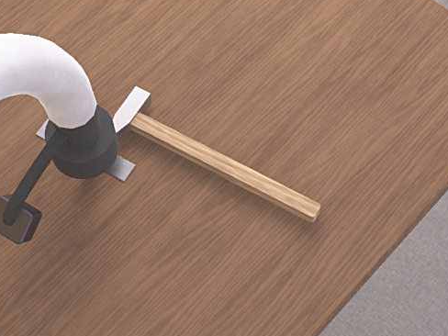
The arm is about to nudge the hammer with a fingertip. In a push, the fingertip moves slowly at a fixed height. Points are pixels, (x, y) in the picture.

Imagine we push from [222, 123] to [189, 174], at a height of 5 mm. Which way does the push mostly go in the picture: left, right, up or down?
down

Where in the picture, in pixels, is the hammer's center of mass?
[144, 122]

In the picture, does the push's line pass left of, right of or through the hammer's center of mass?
Right of it

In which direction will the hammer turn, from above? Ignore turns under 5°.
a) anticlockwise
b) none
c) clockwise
c
